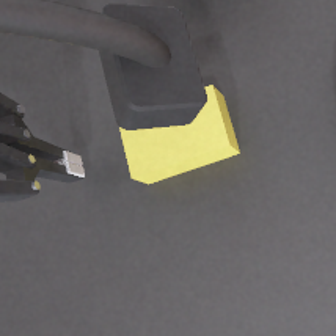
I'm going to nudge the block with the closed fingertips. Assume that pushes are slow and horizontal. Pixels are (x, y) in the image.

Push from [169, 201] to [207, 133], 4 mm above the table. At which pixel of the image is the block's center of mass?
[180, 134]

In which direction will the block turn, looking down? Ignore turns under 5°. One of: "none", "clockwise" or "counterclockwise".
counterclockwise
